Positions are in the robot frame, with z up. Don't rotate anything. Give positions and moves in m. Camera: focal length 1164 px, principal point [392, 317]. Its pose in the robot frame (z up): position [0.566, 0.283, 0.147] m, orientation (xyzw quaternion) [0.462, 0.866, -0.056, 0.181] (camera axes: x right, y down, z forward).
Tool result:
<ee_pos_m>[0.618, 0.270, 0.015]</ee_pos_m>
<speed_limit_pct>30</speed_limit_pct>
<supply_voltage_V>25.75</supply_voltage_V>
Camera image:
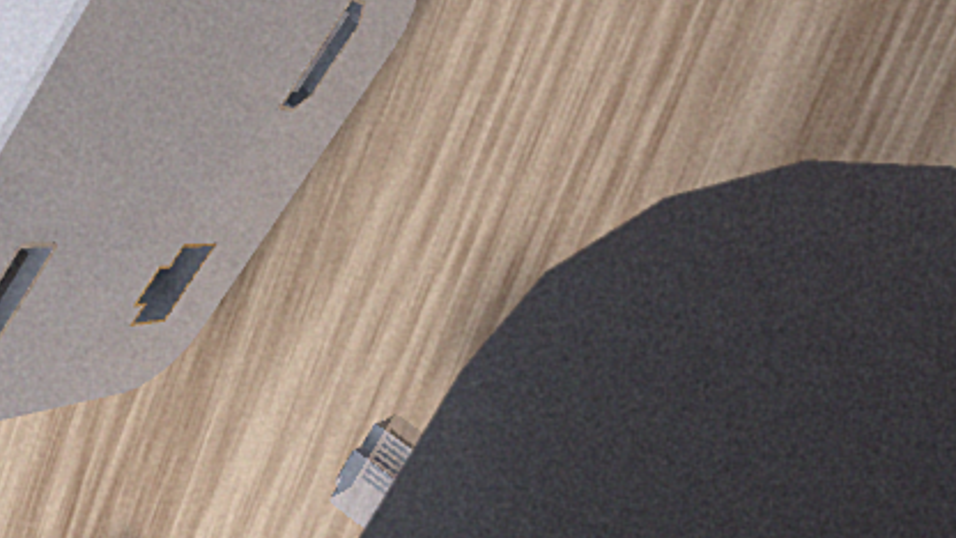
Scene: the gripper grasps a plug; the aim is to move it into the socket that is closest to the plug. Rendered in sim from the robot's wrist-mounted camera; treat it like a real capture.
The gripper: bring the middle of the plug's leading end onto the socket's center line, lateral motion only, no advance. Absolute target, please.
[0.617, 0.270, 0.017]
